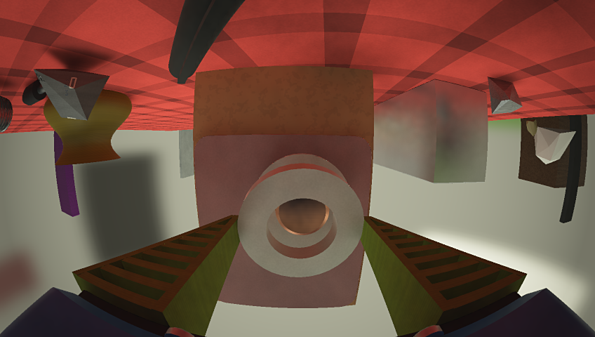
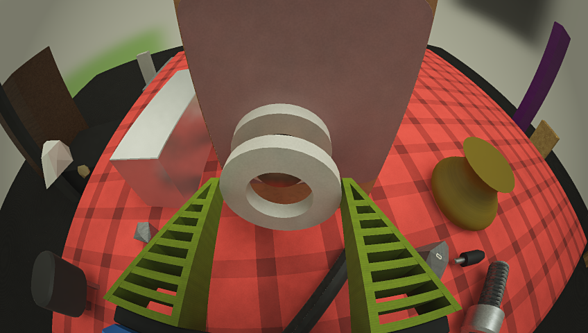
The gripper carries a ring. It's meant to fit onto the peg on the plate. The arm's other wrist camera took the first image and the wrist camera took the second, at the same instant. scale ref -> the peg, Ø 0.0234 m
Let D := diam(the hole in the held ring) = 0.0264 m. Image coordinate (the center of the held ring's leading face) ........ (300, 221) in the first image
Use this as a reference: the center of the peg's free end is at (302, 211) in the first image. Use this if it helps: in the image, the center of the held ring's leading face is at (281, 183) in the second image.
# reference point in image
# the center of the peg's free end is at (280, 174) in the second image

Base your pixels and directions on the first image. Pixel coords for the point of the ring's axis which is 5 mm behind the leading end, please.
(301, 227)

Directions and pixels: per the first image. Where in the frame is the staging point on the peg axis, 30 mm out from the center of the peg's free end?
(304, 244)

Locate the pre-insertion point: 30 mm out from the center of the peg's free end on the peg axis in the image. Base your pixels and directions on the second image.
(277, 240)

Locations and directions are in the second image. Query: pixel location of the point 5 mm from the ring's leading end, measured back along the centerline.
(279, 193)

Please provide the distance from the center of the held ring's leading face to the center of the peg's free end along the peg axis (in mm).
6.5 mm

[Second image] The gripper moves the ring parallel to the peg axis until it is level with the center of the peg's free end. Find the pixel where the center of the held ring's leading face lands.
(281, 171)

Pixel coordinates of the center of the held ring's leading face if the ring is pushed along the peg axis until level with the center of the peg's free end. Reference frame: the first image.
(300, 215)

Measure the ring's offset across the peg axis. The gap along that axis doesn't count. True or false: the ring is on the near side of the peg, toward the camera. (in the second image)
True

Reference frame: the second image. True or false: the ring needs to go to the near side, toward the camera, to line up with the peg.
False

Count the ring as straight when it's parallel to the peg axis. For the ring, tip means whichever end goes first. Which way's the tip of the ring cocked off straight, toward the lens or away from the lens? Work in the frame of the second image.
Away

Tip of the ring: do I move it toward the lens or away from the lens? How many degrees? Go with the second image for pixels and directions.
Toward the lens, 8°

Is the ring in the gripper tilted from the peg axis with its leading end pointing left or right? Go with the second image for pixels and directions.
Right

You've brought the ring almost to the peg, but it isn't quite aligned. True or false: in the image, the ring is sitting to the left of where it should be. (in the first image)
True

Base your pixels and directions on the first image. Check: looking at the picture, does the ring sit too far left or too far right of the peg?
Too far left

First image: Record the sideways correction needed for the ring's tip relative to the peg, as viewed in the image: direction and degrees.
Right, 3°

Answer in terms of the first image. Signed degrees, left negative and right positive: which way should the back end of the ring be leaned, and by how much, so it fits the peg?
-3°
